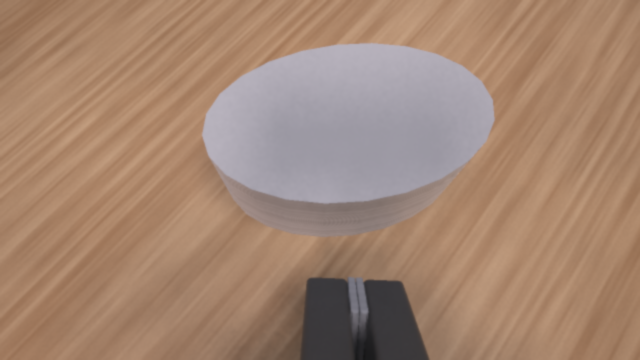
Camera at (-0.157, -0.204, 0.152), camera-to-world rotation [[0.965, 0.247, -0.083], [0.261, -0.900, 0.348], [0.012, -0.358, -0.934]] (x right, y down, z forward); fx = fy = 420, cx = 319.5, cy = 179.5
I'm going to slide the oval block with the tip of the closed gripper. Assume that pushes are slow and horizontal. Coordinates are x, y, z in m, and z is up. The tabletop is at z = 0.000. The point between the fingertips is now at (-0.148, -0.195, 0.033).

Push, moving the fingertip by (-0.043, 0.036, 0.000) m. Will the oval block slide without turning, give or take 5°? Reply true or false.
false

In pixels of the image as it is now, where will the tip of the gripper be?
(243, 158)

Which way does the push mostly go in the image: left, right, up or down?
up
